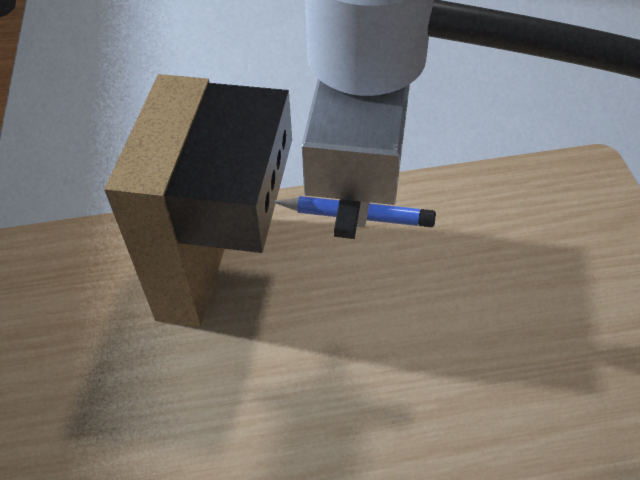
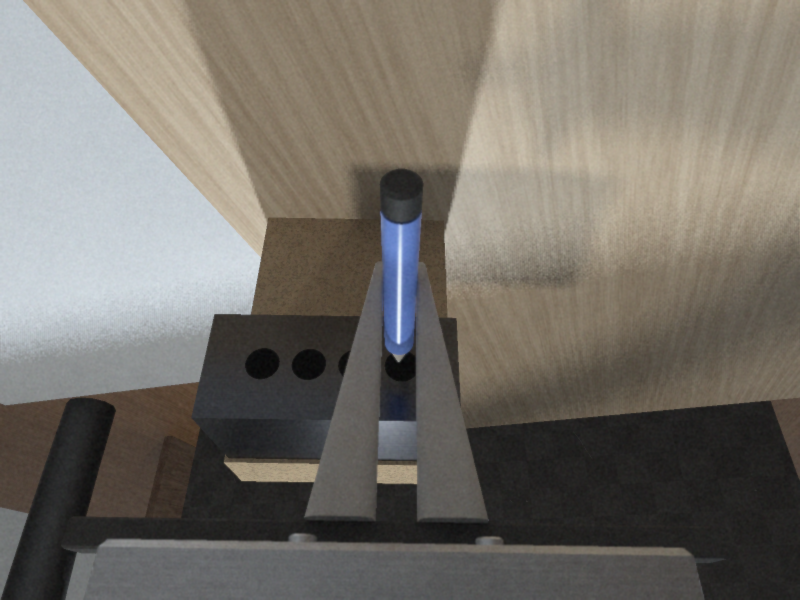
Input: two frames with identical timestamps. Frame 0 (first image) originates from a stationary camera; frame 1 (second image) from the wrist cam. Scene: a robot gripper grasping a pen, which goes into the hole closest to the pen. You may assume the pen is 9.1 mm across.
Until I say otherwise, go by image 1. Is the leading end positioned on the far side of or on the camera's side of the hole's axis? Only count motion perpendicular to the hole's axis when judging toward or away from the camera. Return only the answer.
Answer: Far side
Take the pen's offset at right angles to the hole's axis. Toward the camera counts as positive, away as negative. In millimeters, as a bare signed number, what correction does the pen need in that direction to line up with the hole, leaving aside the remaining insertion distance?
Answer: 1
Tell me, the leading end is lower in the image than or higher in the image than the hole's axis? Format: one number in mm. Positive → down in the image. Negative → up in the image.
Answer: -1
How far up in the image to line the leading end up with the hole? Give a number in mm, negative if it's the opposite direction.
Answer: -1
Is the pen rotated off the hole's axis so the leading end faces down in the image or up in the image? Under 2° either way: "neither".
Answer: neither
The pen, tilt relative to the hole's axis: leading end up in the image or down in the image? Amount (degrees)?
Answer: 0°
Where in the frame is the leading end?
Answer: (273, 201)
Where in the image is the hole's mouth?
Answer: (267, 202)
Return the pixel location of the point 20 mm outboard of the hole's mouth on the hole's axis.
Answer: (304, 206)
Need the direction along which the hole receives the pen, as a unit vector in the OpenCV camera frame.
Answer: [-0.99, -0.11, 0.11]
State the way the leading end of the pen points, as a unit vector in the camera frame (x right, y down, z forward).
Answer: [-0.99, -0.11, 0.11]
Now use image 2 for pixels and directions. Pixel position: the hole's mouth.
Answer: (401, 365)
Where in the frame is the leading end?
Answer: (398, 360)
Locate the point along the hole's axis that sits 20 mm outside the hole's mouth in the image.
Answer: (402, 338)
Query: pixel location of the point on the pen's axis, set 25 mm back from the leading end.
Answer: (399, 324)
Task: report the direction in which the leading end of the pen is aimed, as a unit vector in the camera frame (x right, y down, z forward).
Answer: [-0.01, 0.53, 0.85]
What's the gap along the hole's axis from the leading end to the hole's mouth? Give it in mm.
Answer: 3 mm
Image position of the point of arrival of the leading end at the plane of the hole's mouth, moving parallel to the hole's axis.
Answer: (398, 364)
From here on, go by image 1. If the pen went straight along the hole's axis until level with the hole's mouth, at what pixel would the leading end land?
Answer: (267, 201)
